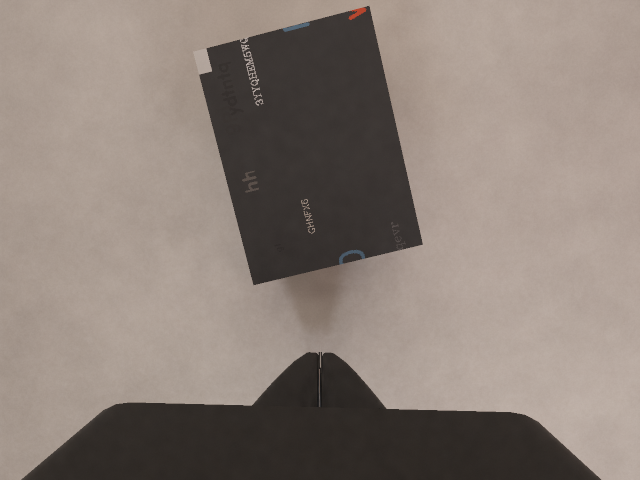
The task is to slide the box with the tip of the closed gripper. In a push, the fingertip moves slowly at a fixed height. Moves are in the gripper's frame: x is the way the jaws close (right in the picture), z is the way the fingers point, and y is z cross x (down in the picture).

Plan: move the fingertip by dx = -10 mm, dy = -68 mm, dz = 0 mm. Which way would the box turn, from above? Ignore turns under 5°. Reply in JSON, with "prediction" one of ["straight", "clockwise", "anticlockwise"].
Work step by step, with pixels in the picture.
The push goes from (320, 367) to (298, 208).
In the picture, it goes mostly up.
The center of mass is at (311, 160).
The push's line passes left of the center of mass.
Pushing up, left of the center of mass, turns it clockwise.
Answer: {"prediction": "clockwise"}

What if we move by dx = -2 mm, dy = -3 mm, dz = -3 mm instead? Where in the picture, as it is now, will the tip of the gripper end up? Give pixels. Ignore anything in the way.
(316, 364)
